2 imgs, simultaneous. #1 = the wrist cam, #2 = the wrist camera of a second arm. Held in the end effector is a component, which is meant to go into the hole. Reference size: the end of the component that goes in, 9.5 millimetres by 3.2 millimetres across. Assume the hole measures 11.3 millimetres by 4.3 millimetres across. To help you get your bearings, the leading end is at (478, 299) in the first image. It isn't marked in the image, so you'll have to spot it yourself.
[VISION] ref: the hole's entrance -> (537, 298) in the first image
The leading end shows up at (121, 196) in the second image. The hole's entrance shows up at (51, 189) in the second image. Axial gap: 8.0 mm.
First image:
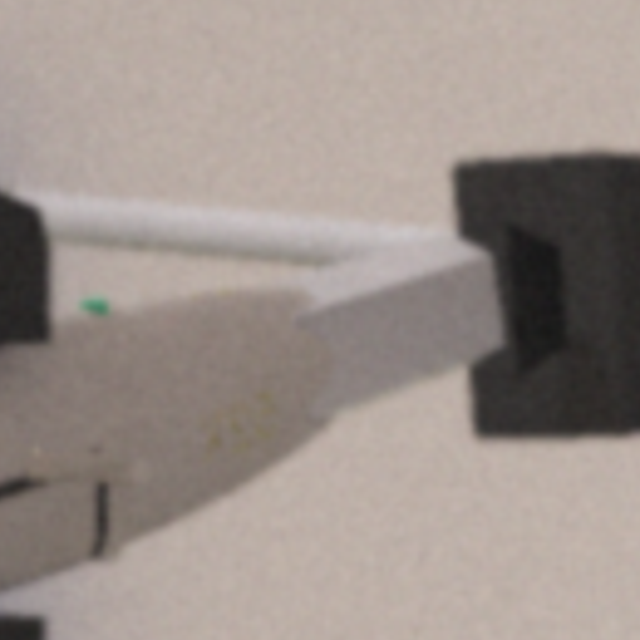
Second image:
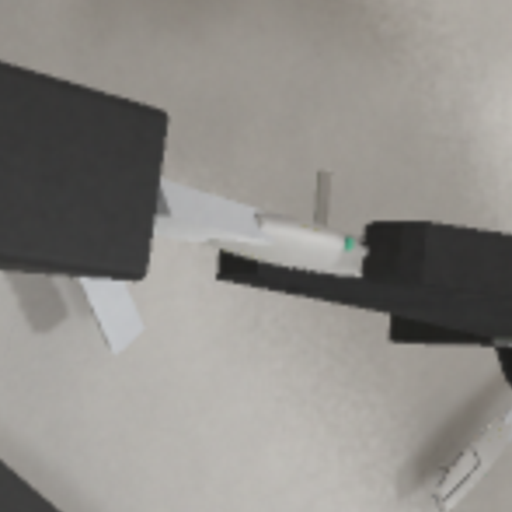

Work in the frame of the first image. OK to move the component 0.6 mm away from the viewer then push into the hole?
No. Swing the component's rear end 10 deg toward the top of the picture, pivoting on its leading end. Turn it 3 deg anticlockwise, as seen from its rear end. Then make that move, and push it straight in.
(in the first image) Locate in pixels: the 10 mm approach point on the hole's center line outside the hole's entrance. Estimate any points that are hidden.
(453, 301)
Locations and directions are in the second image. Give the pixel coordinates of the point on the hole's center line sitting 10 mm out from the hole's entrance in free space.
(135, 206)
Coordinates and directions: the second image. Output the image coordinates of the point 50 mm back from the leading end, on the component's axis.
(343, 257)
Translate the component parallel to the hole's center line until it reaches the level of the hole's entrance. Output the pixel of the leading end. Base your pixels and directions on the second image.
(53, 181)
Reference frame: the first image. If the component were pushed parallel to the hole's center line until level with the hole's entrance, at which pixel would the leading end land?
(544, 297)
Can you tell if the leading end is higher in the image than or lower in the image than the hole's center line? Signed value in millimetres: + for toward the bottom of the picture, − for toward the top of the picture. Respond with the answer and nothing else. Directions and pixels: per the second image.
-0.6
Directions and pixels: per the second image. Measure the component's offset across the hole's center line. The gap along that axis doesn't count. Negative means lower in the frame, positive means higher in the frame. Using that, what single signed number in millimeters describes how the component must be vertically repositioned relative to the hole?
-0.6 mm
